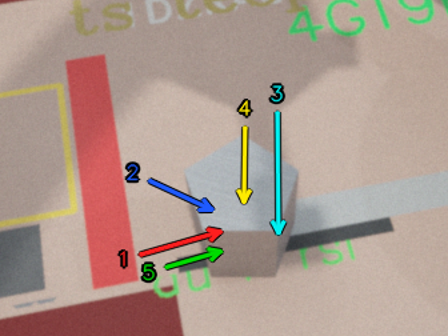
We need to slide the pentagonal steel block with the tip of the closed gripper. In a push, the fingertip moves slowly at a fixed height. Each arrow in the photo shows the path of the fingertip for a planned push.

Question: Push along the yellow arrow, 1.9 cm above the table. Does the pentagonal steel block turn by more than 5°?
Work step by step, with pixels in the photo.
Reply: The push goes from [245, 127] to [243, 201].
In the photo, it goes mostly down.
The center of mass is at [242, 213].
The push's line passes through the center of mass.
Pushing down, through the center of mass, slides it with almost no turn.
Answer: No.
